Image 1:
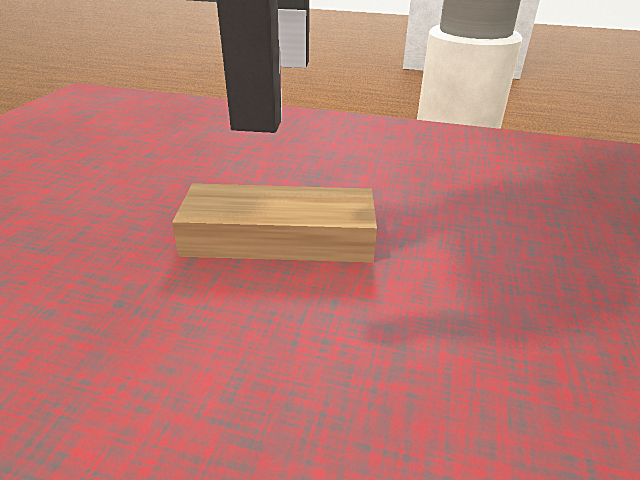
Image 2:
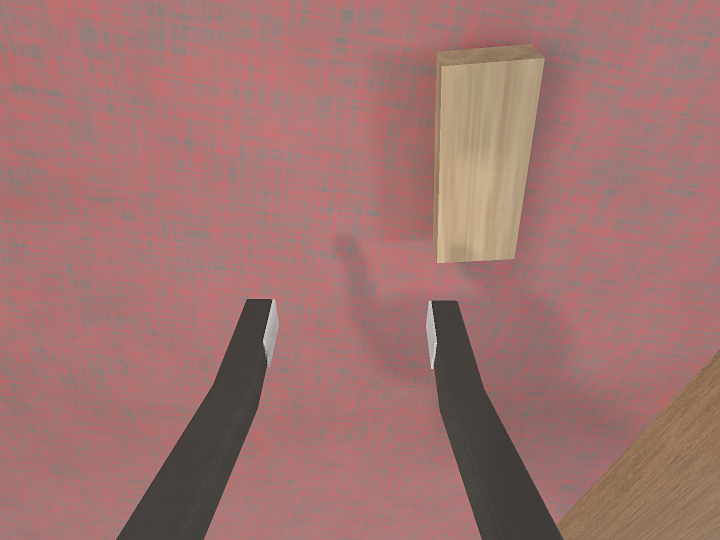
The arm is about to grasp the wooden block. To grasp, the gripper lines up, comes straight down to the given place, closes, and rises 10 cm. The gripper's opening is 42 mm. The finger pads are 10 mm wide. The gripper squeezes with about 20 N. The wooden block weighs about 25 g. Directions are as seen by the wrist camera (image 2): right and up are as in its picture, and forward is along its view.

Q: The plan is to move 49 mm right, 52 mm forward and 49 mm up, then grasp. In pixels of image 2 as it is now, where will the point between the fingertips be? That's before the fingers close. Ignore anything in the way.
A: [480, 174]

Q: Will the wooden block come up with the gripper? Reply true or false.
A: true

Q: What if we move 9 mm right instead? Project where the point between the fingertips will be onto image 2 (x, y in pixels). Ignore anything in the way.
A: [385, 312]

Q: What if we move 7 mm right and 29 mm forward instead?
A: [373, 305]

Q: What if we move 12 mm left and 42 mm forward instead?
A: [321, 303]

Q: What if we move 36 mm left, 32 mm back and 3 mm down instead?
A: [178, 339]
